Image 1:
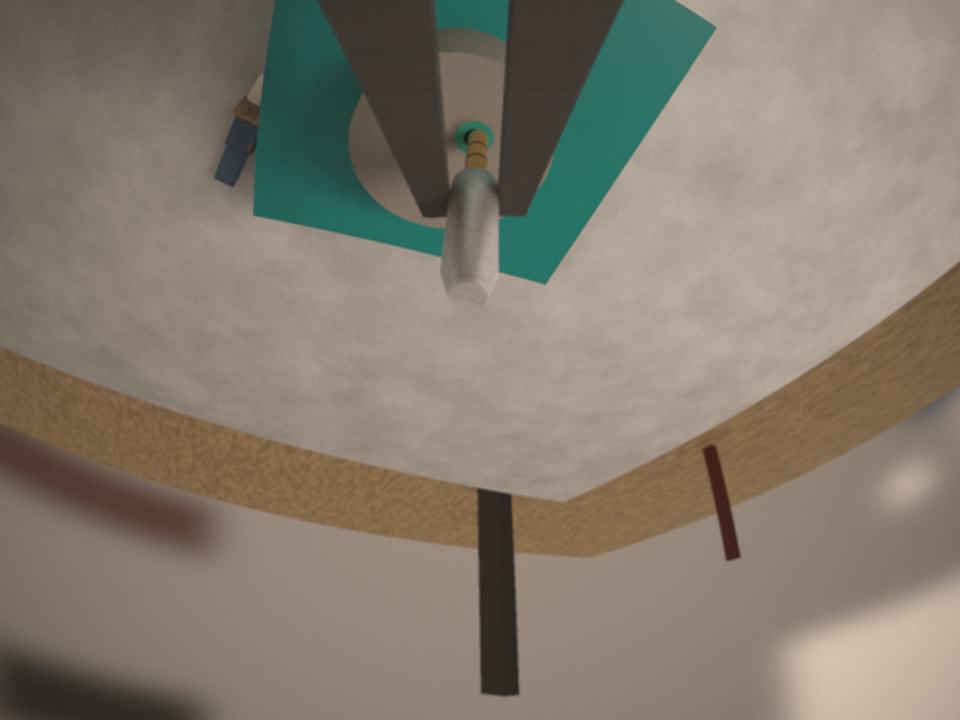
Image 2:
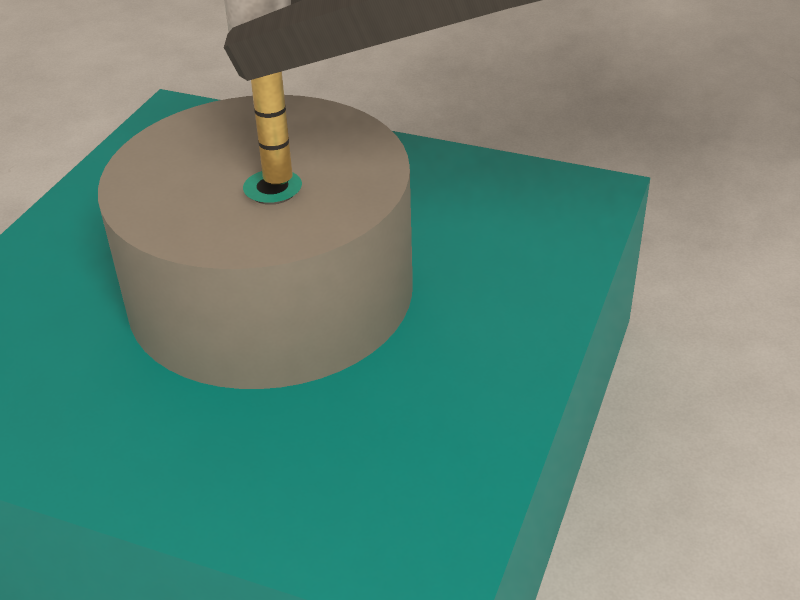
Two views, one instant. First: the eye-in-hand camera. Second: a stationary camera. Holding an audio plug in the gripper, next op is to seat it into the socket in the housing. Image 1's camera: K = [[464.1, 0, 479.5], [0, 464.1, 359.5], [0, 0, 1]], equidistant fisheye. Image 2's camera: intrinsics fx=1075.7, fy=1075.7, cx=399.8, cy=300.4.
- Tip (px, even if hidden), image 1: (477, 137)
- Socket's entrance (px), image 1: (473, 138)
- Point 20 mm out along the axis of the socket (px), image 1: (474, 168)
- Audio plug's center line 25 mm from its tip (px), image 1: (475, 177)
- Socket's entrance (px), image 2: (272, 185)
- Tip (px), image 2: (278, 179)
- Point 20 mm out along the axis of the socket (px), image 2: (262, 104)
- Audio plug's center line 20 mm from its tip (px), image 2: (268, 94)
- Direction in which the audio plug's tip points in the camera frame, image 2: [0.03, 0.79, 0.61]
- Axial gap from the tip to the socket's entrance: 2 mm
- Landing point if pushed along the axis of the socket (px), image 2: (279, 188)
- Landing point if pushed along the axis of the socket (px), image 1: (477, 134)
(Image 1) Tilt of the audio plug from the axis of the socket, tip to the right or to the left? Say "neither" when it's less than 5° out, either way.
neither
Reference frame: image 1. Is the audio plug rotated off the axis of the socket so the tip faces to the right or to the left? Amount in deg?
2.4° right
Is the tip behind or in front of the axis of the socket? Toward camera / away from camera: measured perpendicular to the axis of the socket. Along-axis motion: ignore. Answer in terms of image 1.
In front
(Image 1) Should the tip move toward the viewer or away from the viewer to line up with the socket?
Away
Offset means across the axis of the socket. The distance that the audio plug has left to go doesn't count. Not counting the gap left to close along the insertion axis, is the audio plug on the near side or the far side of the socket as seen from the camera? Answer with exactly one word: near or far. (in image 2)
near
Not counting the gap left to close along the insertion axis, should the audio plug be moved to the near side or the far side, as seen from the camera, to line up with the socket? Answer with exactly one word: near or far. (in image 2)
far
